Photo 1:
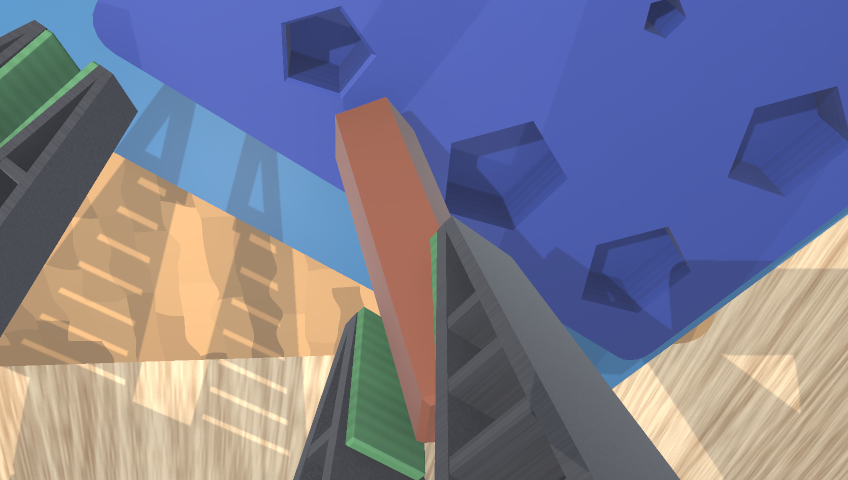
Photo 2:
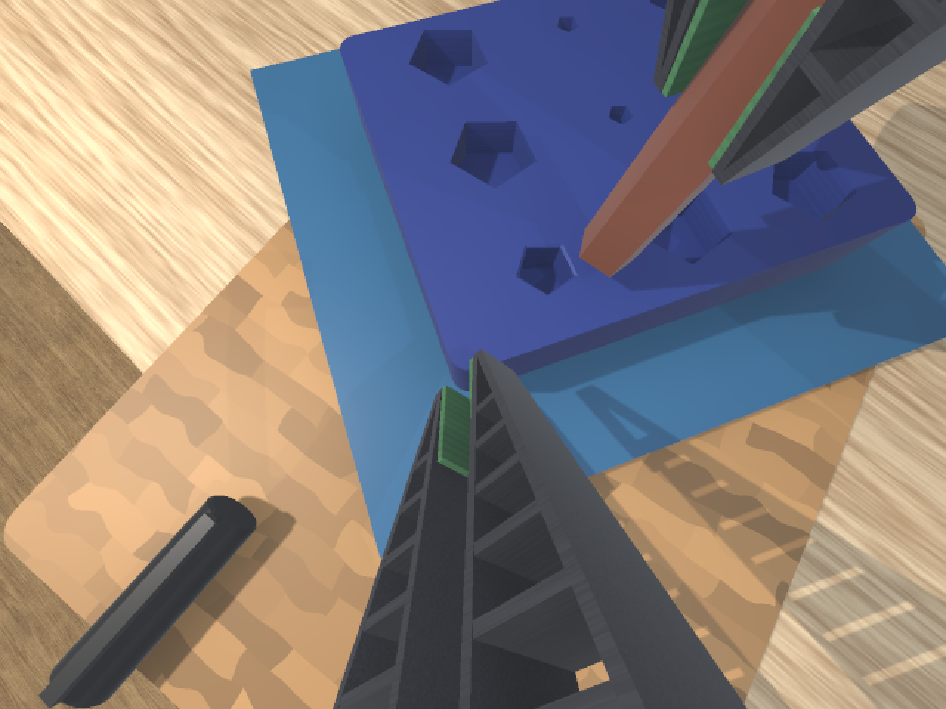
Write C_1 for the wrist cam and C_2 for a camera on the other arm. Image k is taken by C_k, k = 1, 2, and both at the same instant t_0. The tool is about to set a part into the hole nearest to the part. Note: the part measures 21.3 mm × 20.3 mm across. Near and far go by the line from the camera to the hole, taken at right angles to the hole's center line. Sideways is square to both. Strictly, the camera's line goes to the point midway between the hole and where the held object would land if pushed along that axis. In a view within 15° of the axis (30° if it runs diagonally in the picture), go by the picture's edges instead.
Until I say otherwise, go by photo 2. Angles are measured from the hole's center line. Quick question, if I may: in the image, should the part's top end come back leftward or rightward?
It should come back 7° leftward.

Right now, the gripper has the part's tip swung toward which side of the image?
Left

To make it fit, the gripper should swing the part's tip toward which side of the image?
Right

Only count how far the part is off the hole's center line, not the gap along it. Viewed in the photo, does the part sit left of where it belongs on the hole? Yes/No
No

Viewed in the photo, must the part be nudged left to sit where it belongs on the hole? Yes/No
Yes

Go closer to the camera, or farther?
Closer.

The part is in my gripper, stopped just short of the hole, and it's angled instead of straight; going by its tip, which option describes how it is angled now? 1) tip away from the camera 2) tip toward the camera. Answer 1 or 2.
2
